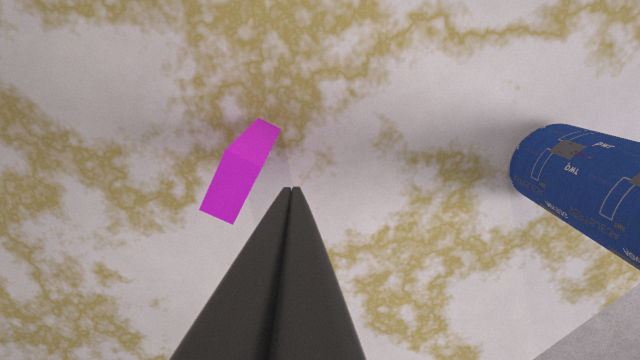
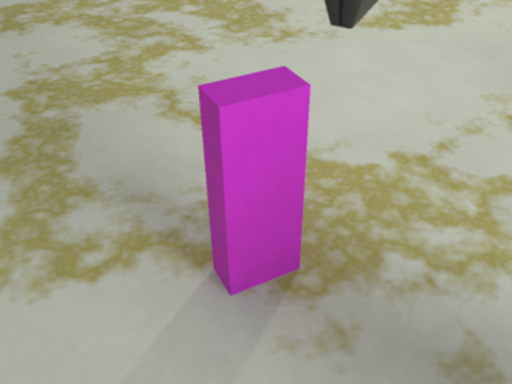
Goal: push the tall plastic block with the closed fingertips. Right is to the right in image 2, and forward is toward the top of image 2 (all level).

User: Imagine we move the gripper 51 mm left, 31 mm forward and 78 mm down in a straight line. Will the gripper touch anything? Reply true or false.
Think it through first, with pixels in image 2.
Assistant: Path of the gripper's tip: (355, 15) to (193, 186)
Height above the table: 107 mm to 29 mm
After 33 mm, a finger hits the tall plastic block at (270, 95).
Answer: true
